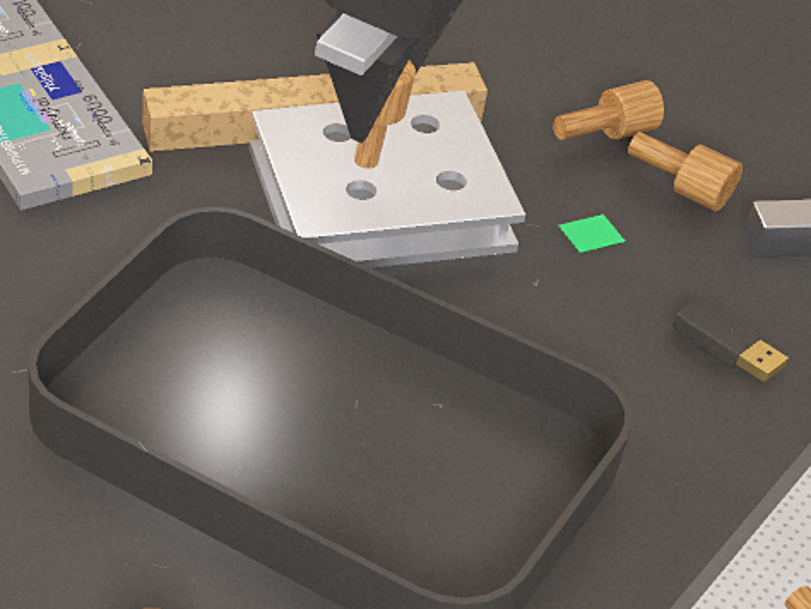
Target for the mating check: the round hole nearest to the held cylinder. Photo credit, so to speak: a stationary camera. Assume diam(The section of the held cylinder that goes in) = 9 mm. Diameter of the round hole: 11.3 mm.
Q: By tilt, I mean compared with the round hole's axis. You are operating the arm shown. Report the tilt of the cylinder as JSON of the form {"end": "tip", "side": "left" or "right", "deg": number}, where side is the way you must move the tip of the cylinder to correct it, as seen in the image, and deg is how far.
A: {"end": "tip", "side": "right", "deg": 4}
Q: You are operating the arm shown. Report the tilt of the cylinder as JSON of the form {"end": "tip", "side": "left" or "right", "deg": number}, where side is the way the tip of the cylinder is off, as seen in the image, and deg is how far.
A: {"end": "tip", "side": "left", "deg": 4}
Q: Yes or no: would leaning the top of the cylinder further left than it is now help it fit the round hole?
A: yes
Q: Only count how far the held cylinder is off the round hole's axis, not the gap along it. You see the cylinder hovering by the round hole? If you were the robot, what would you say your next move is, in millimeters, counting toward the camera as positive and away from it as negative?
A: +3.6 mm
